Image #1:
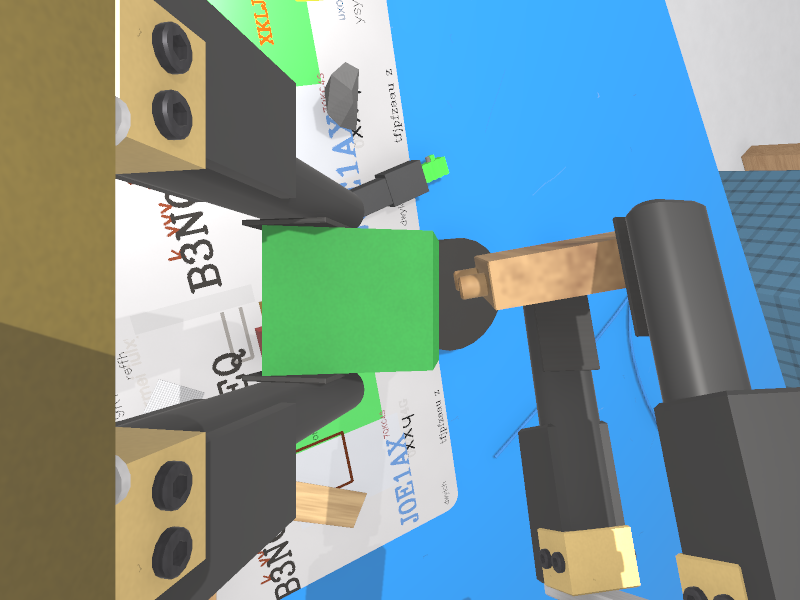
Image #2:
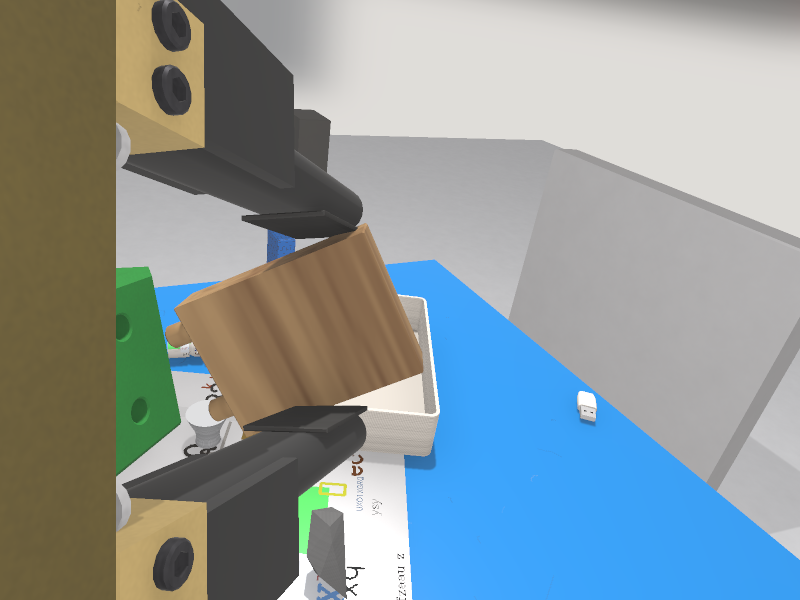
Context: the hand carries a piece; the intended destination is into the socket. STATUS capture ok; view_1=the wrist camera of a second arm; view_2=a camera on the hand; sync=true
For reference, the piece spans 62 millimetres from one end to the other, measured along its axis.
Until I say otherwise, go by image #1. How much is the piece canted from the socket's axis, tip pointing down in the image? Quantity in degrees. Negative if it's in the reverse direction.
10
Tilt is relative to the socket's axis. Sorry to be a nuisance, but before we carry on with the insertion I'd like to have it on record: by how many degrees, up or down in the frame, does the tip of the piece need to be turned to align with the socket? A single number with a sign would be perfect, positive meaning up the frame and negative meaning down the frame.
+10°
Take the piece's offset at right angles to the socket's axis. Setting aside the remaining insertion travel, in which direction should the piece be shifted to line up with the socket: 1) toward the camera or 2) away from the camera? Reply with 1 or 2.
1
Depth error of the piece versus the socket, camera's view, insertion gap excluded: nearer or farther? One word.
farther
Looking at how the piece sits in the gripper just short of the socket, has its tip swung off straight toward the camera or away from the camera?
Its tip has swung 17° away from the camera.
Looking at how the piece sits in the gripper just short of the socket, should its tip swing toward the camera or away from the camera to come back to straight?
Its tip should swing 17° toward the camera.
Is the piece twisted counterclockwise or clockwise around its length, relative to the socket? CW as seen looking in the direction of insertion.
Counterclockwise
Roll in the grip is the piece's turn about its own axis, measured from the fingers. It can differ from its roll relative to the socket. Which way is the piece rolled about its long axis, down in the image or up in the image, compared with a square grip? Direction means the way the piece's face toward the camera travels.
Down
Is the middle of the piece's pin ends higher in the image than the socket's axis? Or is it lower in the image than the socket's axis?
Higher
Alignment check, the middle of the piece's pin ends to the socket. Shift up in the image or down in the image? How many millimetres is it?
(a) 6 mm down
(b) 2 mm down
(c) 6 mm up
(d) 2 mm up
a
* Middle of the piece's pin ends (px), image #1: (456, 284)
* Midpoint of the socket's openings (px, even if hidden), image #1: (414, 304)
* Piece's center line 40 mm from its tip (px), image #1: (589, 261)
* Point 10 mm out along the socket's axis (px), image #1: (447, 304)
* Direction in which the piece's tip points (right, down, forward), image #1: [-0.98, 0.17, 0.06]
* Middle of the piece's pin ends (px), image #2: (193, 375)
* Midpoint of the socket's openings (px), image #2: (131, 369)
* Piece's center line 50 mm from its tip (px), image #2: (354, 312)
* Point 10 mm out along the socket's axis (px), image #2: (163, 369)
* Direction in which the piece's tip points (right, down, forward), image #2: [-0.93, 0.36, 0.12]
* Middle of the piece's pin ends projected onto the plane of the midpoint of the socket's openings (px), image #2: (148, 375)
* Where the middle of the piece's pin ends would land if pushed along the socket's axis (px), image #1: (411, 284)
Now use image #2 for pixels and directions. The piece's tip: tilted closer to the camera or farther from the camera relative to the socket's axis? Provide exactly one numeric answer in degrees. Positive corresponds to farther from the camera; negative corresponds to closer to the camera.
-3
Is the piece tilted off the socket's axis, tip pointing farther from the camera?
No
